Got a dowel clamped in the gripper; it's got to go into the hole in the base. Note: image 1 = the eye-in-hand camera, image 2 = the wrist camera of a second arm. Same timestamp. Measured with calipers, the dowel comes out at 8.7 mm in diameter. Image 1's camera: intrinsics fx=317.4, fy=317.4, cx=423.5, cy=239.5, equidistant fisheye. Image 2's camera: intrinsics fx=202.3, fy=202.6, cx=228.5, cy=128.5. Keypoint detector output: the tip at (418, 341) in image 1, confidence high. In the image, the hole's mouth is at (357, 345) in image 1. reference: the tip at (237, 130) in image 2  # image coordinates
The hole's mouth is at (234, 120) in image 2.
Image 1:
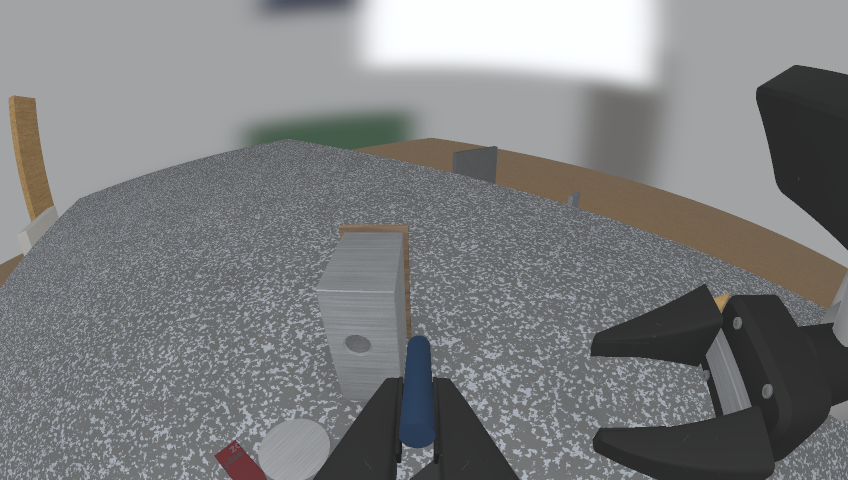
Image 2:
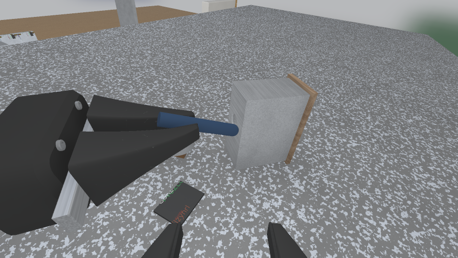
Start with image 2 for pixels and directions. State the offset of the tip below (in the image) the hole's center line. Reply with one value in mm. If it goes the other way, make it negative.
+8.2
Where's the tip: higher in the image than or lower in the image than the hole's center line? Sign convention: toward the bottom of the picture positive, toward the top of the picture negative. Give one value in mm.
+8.2
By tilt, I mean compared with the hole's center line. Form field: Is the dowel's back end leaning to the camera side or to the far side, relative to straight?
The back end leans 12° to the camera side.
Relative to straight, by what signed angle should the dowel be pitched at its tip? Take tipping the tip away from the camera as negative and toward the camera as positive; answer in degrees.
+12°
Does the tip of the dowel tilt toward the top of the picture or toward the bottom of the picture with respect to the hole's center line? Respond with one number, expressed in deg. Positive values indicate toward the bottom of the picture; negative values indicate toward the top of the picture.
+14
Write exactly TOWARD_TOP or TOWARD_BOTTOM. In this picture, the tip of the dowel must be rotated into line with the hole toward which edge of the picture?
TOWARD_TOP
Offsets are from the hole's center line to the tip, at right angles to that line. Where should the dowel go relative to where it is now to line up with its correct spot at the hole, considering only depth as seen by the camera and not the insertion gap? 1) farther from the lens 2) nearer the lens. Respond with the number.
1
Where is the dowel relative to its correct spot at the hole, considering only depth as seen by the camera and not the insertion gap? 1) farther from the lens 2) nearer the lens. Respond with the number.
2
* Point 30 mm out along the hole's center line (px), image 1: (345, 401)
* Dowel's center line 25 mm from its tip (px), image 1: (418, 375)
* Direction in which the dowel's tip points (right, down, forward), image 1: [-0.01, -0.13, 0.99]
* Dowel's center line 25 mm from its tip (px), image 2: (205, 126)
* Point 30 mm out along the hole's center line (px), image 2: (199, 124)
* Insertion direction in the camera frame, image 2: [0.95, -0.13, 0.30]
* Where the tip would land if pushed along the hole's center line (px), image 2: (248, 129)
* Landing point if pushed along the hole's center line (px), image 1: (419, 328)
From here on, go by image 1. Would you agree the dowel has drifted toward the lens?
Yes
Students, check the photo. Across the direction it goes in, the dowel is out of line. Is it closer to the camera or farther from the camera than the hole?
Closer
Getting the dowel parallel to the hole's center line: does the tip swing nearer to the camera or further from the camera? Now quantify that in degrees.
19° nearer
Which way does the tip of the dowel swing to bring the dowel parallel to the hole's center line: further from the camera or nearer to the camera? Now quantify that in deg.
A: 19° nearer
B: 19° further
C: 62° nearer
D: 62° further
A
